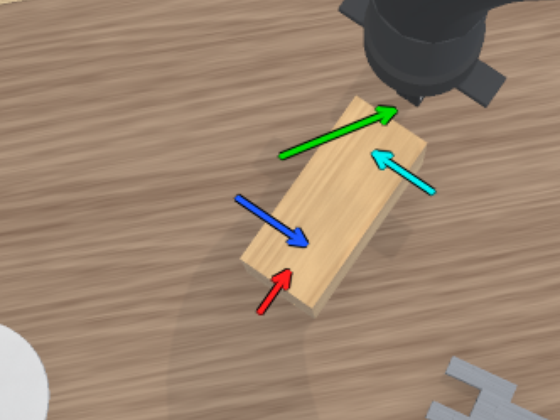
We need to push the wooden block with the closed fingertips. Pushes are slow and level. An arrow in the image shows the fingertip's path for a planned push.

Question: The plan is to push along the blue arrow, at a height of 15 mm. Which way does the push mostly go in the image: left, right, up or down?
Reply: right

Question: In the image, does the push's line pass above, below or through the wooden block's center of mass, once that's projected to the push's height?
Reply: Below it

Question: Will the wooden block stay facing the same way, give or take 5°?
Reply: No.
